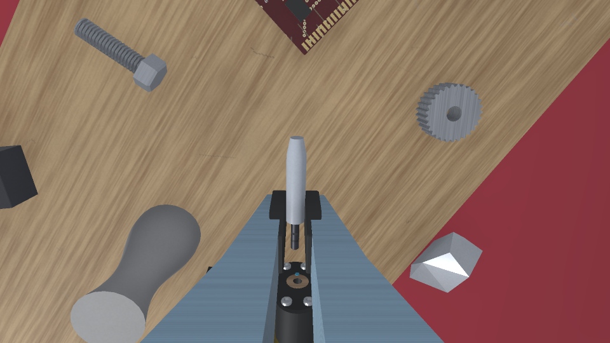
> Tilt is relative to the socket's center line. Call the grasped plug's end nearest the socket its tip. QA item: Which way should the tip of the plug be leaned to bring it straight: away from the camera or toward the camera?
The tip should be leaned 4° toward the camera.
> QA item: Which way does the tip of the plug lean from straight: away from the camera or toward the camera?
The tip leans 4° away from the camera.
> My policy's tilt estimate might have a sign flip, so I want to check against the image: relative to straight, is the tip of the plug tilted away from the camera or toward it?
The tip is tilted away from the camera.
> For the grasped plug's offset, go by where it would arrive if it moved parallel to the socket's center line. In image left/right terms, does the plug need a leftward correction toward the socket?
No
